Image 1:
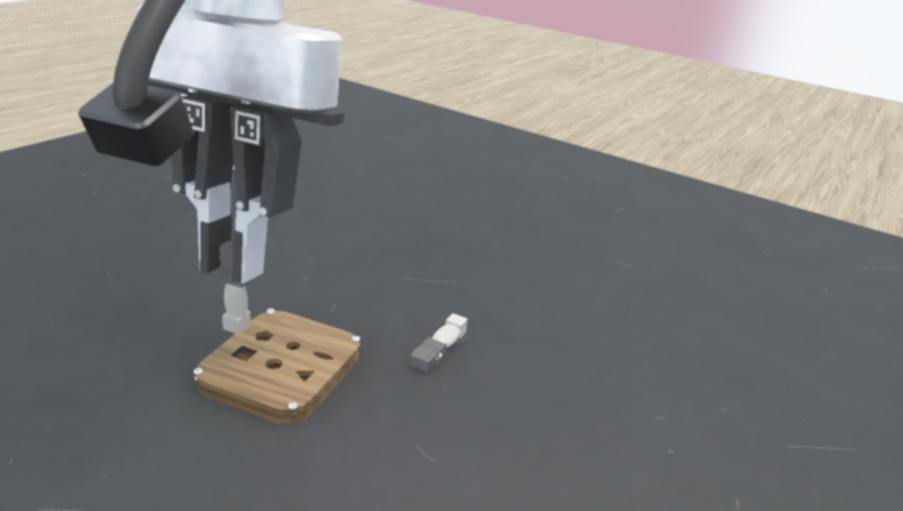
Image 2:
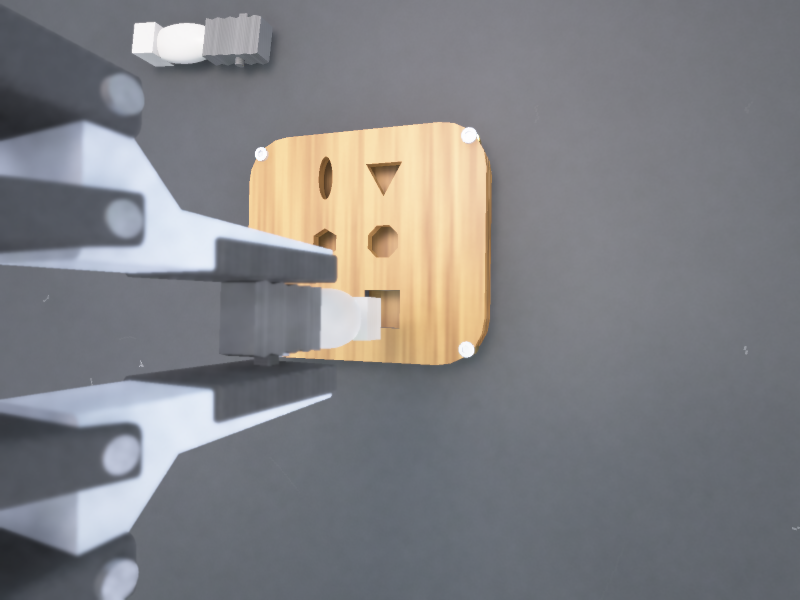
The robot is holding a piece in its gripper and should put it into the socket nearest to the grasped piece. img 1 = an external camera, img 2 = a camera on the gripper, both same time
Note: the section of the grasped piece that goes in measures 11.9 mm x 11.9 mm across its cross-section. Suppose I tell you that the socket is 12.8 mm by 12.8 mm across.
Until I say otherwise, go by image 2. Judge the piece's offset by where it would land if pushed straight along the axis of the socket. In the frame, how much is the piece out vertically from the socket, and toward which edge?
2.8 mm, toward the bottom edge
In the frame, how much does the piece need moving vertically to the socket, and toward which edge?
2.8 mm, toward the top edge
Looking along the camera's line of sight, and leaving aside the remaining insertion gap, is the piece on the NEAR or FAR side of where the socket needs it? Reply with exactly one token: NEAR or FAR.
NEAR
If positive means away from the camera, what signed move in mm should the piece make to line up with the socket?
+1.6 mm
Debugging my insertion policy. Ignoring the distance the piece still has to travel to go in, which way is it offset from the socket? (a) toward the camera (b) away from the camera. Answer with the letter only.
a
